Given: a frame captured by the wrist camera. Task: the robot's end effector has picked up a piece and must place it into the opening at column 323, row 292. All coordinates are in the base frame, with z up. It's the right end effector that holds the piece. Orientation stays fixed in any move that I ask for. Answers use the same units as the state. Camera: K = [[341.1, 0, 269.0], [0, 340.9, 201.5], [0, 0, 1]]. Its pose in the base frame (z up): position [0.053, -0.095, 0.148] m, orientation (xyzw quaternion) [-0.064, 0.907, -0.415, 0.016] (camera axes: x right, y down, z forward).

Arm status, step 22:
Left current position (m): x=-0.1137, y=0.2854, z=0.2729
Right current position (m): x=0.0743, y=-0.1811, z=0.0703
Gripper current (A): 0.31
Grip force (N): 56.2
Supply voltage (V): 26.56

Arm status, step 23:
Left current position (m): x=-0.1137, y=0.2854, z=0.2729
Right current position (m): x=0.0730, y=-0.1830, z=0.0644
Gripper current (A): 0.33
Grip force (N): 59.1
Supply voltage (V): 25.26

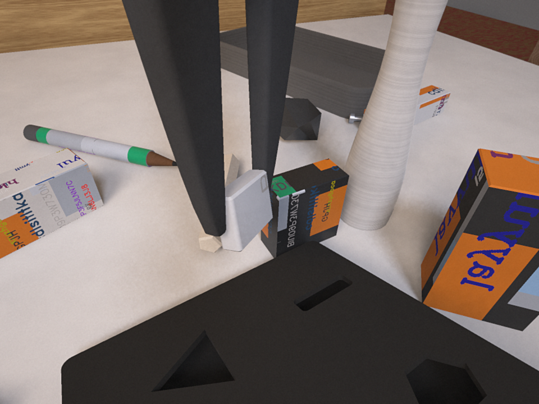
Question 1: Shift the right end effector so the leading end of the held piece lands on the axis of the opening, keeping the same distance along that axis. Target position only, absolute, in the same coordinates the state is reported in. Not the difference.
x=0.0498, y=-0.1922, z=0.0672
